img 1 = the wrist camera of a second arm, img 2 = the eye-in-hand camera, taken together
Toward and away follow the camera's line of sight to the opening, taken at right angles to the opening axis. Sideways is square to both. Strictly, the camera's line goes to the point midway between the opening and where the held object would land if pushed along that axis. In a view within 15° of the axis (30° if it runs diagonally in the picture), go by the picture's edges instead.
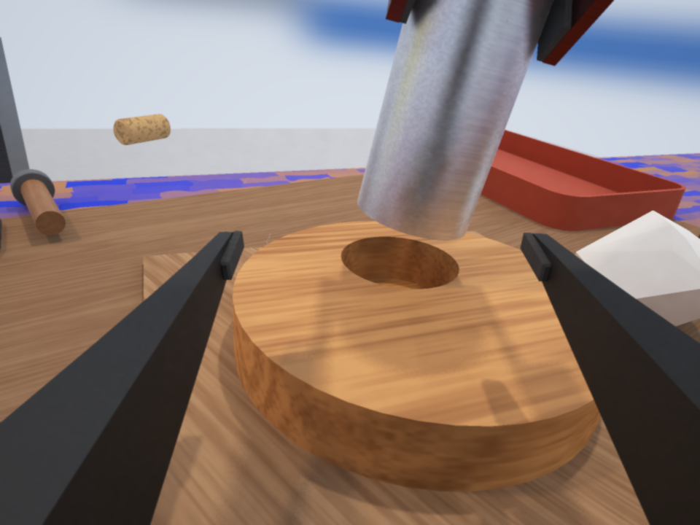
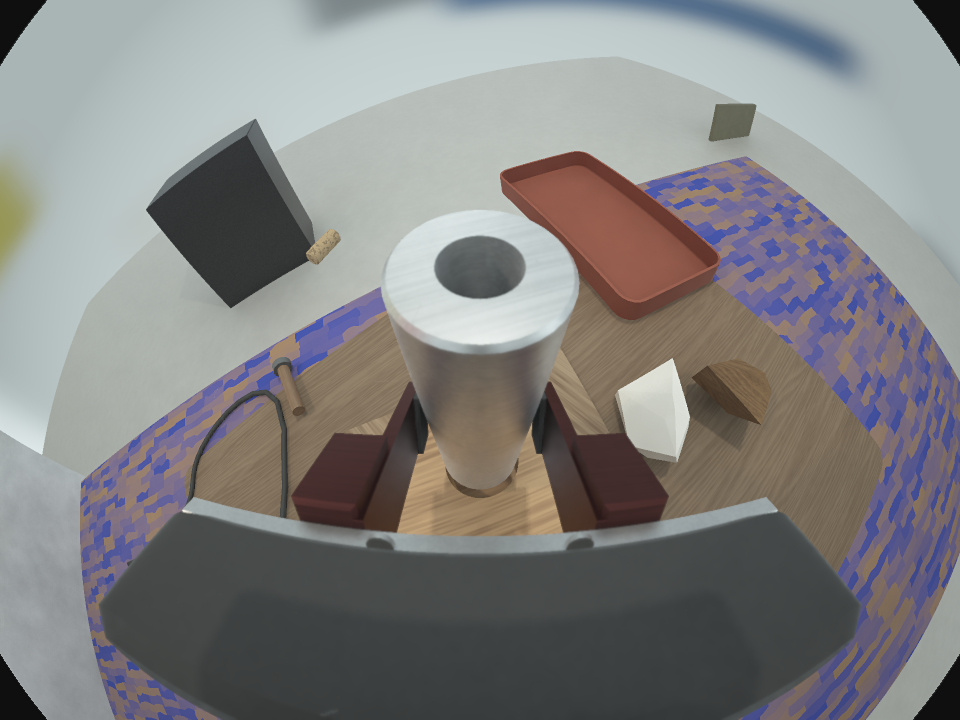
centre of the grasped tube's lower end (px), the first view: (411, 214)
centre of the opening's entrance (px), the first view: (399, 260)
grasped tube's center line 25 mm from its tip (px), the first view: (433, 145)
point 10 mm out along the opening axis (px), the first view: (403, 235)
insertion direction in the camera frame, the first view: [-0.09, 0.89, 0.44]
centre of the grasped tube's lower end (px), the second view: (479, 453)
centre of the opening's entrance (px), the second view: (481, 461)
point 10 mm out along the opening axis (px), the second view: (478, 457)
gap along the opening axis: 17.9 mm
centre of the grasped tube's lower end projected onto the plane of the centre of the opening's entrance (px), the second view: (484, 461)
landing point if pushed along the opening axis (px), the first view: (404, 260)
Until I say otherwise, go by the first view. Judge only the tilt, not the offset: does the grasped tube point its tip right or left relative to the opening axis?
left
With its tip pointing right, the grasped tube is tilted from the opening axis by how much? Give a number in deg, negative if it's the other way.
-8
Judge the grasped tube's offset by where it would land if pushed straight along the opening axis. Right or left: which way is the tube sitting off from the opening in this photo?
right
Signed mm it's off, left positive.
-1.9 mm
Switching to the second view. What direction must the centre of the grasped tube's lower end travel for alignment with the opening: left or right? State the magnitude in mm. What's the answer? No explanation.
1.6 mm left
